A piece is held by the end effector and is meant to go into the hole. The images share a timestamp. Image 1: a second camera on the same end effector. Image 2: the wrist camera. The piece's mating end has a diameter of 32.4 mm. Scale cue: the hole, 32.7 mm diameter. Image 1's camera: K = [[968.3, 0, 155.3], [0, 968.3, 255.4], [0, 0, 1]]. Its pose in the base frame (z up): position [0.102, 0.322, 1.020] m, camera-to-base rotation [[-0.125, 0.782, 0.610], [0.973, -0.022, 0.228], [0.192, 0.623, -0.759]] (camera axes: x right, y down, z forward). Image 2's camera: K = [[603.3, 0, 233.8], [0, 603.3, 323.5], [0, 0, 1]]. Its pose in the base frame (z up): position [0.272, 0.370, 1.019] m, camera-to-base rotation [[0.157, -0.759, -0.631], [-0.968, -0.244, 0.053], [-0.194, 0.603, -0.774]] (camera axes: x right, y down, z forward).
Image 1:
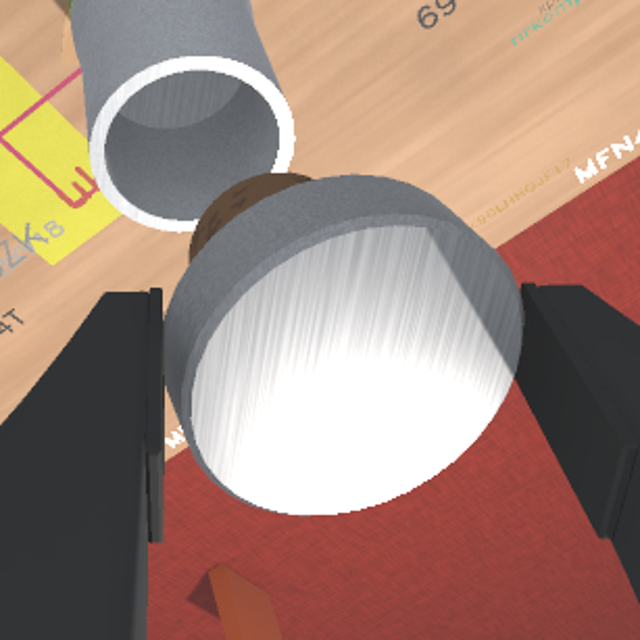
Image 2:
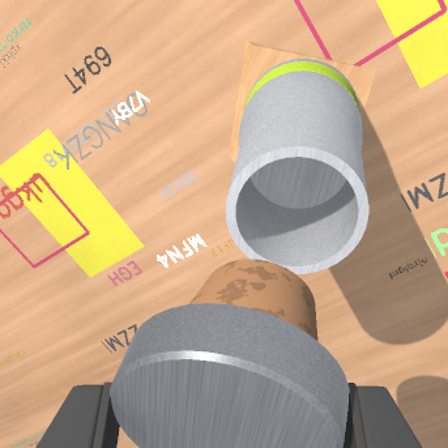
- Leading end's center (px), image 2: [259, 301]
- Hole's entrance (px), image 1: [192, 149]
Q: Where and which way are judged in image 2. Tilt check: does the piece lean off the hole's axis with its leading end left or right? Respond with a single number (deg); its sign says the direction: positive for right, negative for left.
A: 7
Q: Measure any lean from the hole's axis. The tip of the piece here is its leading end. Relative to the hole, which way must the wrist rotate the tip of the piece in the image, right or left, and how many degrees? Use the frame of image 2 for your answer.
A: Left, 7 degrees
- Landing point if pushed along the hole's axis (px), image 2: [268, 225]
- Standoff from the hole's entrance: 35.0 mm
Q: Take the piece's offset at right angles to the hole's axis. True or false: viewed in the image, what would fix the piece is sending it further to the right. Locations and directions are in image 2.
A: True
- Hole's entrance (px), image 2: [296, 215]
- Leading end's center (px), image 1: [268, 247]
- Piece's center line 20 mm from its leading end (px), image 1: [315, 315]
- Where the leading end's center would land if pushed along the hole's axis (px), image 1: [231, 129]
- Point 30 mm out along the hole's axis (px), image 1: [217, 249]
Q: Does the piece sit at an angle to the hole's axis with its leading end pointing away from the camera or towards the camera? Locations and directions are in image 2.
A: Towards
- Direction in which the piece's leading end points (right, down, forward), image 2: [0.23, -0.72, 0.65]
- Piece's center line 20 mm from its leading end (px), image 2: [239, 369]
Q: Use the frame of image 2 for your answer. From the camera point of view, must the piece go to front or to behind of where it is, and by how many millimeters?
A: To front, 3.8 mm
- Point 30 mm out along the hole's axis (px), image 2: [293, 278]
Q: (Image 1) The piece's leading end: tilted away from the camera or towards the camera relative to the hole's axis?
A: Away
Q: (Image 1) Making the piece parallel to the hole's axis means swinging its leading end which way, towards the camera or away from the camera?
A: Towards
